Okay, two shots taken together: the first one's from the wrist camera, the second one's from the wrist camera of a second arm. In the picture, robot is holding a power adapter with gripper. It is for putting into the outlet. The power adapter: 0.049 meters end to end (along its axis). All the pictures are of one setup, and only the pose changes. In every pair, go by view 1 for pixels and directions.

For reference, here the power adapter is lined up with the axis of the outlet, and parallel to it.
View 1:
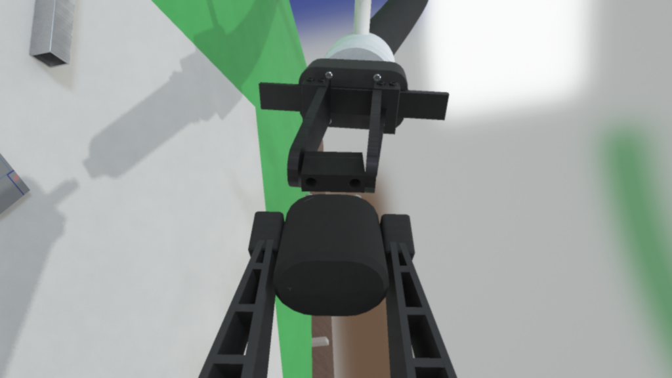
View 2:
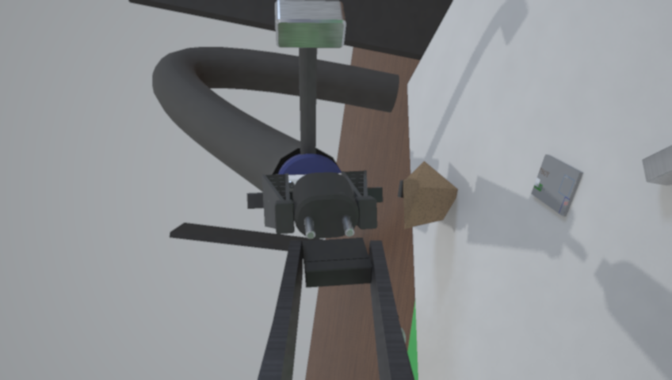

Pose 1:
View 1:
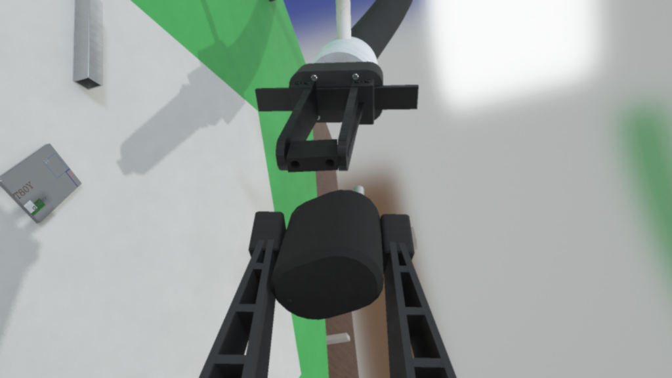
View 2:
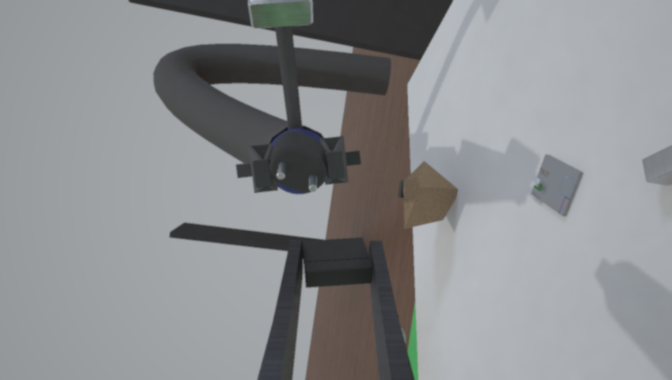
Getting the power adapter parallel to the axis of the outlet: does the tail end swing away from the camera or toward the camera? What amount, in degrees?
0°

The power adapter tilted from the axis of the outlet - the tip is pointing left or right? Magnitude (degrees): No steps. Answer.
right, 4°
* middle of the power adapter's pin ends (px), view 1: x=337, y=198
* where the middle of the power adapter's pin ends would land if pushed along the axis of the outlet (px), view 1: x=337, y=145

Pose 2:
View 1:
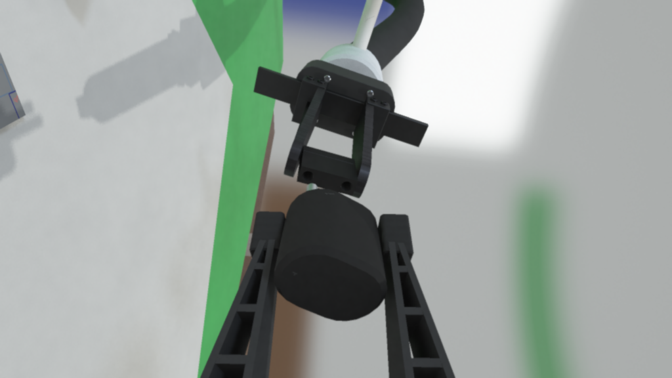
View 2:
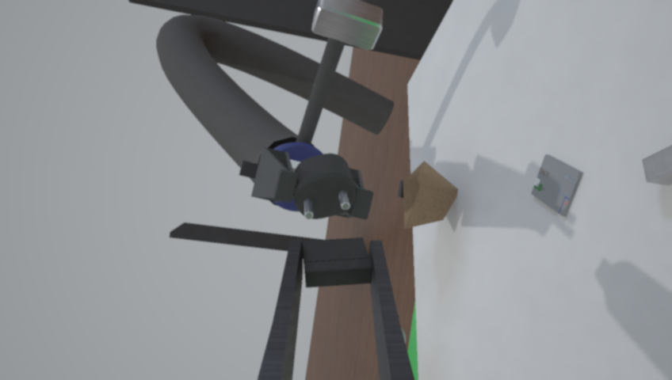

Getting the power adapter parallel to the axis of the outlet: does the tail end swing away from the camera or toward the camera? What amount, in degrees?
0°

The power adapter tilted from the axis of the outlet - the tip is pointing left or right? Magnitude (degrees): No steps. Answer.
right, 2°
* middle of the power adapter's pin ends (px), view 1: x=332, y=198
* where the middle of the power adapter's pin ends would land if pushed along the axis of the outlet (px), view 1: x=331, y=170

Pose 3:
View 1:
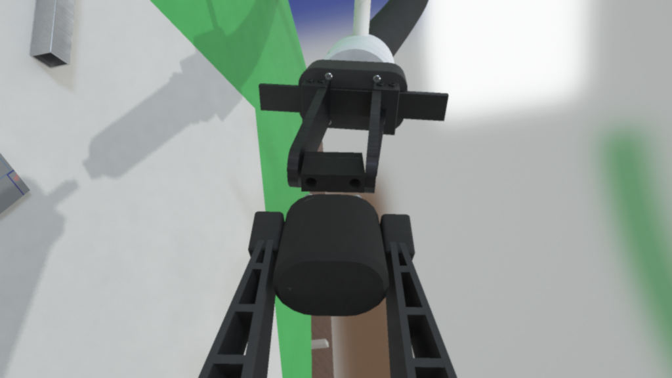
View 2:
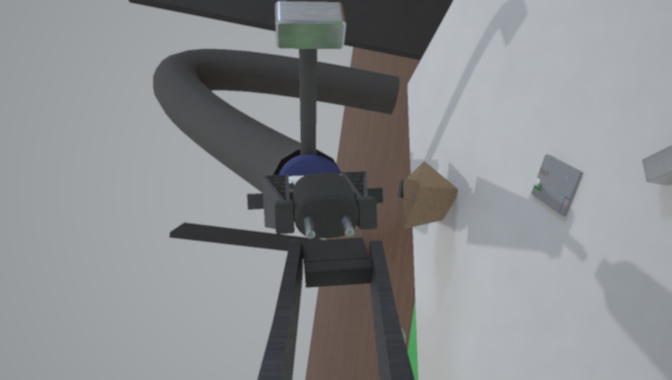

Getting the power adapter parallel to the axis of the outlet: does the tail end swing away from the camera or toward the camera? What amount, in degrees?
0°

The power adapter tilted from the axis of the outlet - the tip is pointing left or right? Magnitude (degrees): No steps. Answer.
0°
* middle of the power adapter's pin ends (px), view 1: x=332, y=198
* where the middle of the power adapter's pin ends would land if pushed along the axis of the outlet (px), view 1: x=333, y=183
